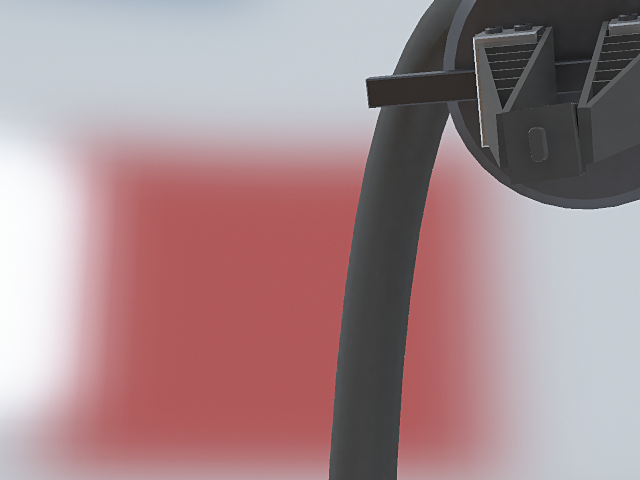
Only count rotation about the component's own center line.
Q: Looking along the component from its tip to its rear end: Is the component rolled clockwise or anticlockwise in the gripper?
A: anticlockwise
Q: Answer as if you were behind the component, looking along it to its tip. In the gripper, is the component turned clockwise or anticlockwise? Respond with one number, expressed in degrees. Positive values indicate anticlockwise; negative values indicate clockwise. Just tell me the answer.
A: -4.6
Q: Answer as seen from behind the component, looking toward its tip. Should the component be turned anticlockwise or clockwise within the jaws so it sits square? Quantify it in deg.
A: anticlockwise, 4.6°
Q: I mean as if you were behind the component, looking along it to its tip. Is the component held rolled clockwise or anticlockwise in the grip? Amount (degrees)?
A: clockwise, 4.6°
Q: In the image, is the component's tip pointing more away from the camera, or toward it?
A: toward
